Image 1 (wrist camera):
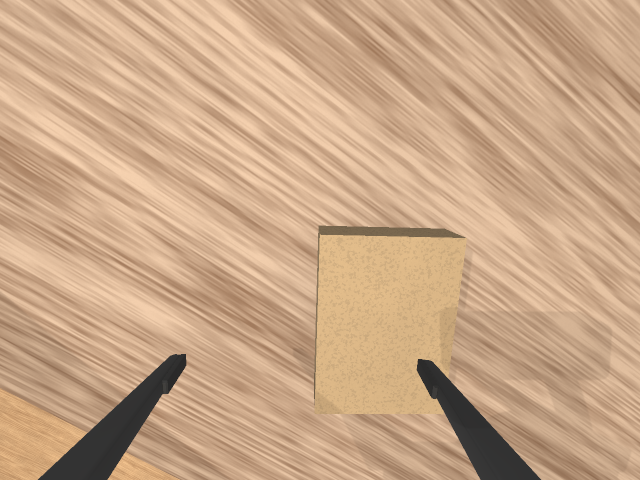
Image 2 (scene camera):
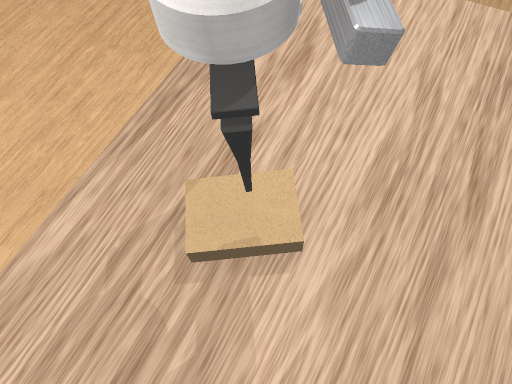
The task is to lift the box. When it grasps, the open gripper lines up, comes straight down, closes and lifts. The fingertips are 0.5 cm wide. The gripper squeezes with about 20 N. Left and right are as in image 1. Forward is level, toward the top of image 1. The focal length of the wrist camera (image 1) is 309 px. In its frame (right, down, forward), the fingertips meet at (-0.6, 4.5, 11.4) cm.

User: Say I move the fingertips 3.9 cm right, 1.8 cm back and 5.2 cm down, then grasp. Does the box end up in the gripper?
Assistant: Yes
